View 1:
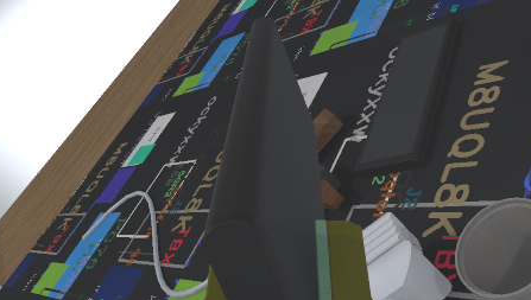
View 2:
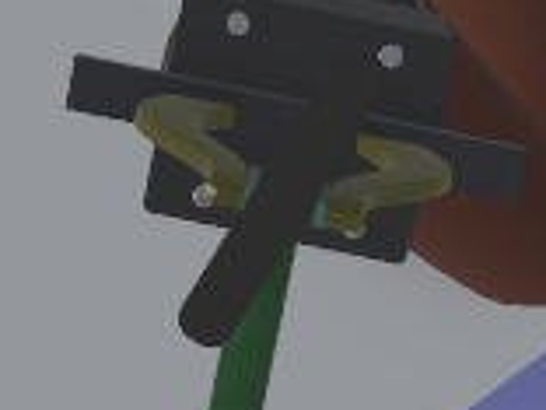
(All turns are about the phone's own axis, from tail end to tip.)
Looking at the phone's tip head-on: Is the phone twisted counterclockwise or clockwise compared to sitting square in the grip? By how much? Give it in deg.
Clockwise, 20 deg

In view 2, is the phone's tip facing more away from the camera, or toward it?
Toward
